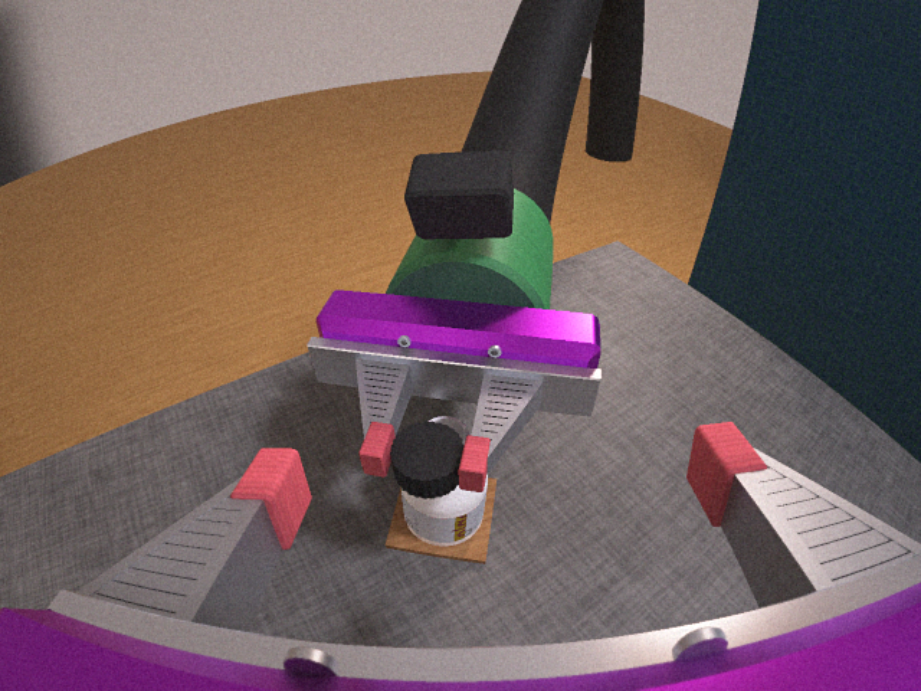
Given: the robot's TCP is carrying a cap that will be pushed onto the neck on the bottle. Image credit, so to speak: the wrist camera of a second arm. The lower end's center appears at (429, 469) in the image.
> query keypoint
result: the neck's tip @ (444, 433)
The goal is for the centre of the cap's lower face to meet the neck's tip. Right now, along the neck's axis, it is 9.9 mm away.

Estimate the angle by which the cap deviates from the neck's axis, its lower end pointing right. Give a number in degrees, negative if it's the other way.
3
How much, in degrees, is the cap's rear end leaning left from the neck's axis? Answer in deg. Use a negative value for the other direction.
3
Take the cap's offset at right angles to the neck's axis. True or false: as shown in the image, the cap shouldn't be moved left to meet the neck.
True
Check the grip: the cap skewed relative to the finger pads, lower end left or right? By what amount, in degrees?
0°
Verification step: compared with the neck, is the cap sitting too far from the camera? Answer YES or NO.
NO
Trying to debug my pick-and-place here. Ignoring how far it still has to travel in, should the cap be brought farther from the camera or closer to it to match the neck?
Farther
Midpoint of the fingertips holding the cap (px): (420, 474)
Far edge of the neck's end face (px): (444, 415)
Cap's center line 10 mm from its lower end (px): (427, 452)
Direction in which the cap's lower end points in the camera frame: [0.02, 0.76, 0.65]
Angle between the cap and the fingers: 90°
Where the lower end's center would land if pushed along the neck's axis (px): (429, 484)
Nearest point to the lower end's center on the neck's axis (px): (445, 417)
